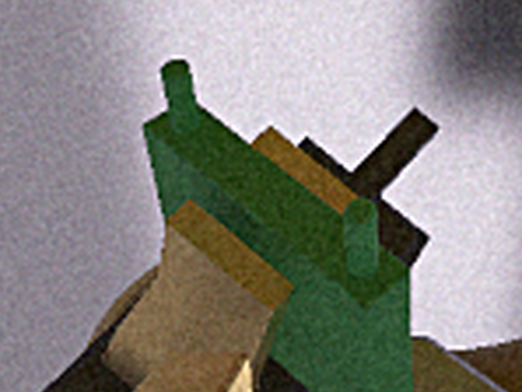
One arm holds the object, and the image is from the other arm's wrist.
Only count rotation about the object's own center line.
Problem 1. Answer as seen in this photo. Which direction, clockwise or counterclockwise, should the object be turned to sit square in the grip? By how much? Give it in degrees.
Counterclockwise, 6 degrees

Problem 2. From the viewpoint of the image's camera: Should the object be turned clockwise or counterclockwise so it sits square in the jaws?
Counterclockwise

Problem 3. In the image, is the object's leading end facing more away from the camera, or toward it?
Toward

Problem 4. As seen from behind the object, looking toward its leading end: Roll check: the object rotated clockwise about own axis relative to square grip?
No

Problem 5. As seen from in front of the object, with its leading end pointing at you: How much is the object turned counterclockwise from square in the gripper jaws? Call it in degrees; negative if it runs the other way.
-6
